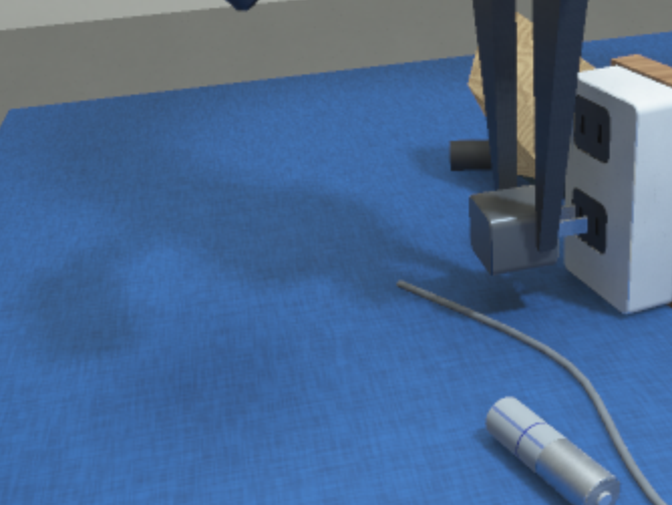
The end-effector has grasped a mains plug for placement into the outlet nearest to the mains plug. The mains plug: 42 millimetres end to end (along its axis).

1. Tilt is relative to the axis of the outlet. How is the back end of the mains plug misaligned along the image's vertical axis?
Tilted up
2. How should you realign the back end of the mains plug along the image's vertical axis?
Tilt it down
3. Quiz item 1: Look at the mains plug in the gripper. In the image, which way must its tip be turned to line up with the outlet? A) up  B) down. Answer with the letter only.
A
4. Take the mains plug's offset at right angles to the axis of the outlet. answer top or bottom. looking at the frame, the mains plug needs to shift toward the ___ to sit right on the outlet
bottom
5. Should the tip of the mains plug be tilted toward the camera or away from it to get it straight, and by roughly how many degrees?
Away from the camera, 7°
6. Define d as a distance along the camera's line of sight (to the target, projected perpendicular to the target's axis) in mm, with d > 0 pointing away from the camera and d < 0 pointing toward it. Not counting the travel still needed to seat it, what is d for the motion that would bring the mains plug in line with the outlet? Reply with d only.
3.5
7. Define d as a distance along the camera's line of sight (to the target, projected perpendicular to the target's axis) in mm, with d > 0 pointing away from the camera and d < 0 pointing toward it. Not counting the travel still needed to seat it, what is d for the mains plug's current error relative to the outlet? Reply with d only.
-3.5
